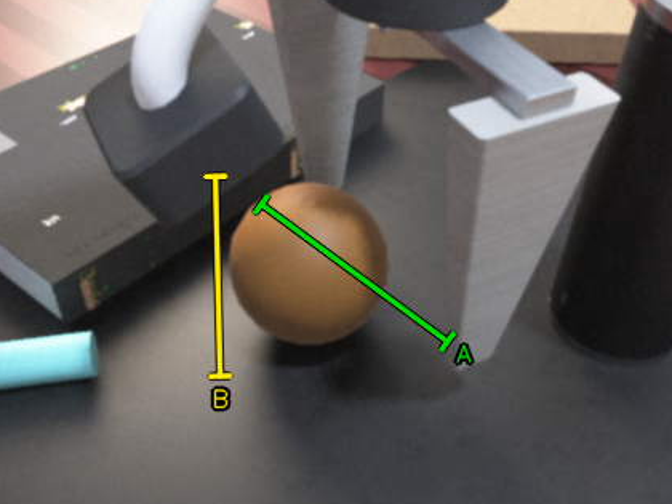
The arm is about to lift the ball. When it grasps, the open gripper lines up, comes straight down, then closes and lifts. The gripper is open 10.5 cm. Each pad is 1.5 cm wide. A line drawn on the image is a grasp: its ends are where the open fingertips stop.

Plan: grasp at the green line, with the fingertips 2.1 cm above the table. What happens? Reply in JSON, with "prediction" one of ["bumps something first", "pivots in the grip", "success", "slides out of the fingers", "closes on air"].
{"prediction": "success"}
